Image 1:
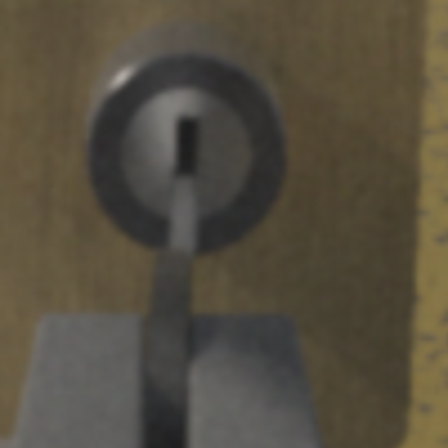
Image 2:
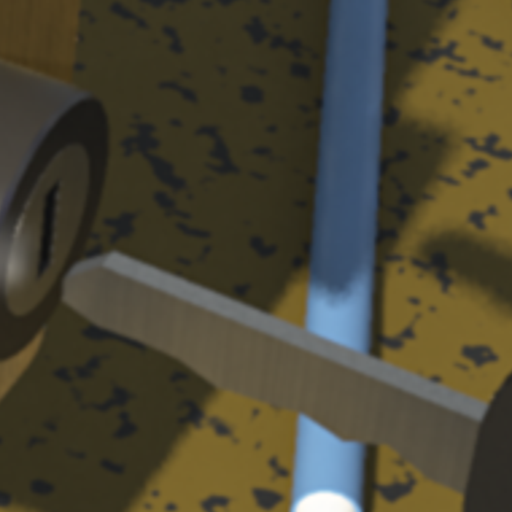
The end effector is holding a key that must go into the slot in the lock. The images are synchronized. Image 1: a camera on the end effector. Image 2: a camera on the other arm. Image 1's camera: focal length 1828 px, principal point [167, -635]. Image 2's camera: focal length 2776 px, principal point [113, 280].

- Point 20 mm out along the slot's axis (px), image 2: [293, 322]
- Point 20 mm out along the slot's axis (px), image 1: [189, 235]
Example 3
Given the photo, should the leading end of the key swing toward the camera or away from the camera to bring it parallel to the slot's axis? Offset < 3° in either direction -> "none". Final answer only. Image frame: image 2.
none
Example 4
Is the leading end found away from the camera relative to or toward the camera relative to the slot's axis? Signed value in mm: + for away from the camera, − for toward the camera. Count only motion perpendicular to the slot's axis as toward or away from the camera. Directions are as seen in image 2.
3
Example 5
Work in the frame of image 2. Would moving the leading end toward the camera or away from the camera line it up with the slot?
Toward
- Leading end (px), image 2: [69, 281]
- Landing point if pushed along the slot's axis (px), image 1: [185, 195]
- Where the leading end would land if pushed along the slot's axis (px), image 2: [44, 272]
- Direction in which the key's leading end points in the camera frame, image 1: [0.04, 0.05, 1.00]
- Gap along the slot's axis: 2 mm
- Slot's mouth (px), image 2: [47, 229]
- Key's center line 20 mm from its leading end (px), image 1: [180, 289]
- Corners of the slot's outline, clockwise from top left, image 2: [60, 176], [51, 263], [35, 282], [44, 194]
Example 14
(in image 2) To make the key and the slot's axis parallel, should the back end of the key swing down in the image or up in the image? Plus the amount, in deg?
Up, 2°
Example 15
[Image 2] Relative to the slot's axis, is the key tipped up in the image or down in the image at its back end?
Down
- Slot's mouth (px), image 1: [186, 154]
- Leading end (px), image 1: [186, 203]
